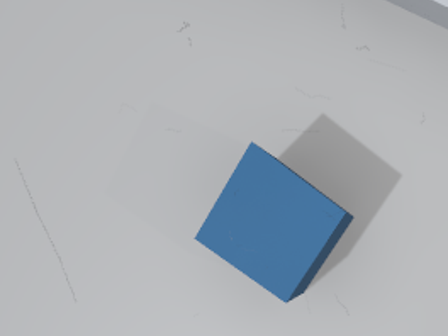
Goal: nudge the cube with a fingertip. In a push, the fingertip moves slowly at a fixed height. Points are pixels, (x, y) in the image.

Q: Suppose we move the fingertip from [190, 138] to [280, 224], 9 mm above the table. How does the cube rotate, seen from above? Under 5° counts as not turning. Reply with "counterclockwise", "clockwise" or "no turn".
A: no turn
